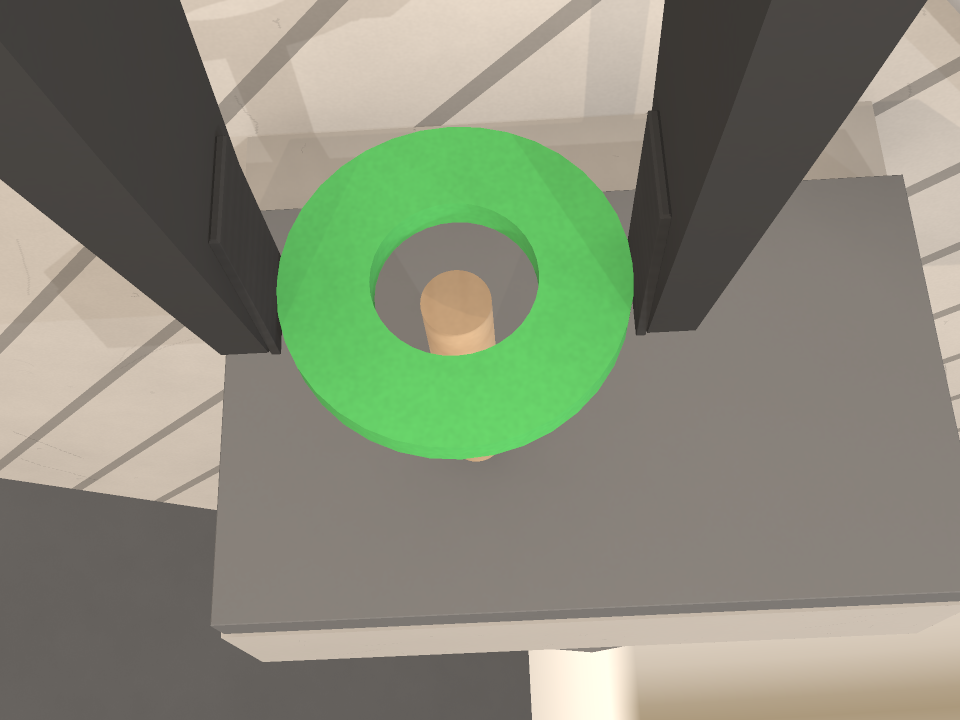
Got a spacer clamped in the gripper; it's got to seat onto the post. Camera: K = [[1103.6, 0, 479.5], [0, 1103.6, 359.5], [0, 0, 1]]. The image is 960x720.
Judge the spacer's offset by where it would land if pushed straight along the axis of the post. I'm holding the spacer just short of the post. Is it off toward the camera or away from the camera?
It's off toward the camera.

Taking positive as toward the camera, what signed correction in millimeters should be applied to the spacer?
-3 mm

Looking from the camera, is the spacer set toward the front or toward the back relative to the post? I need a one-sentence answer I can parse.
It is set toward the front.
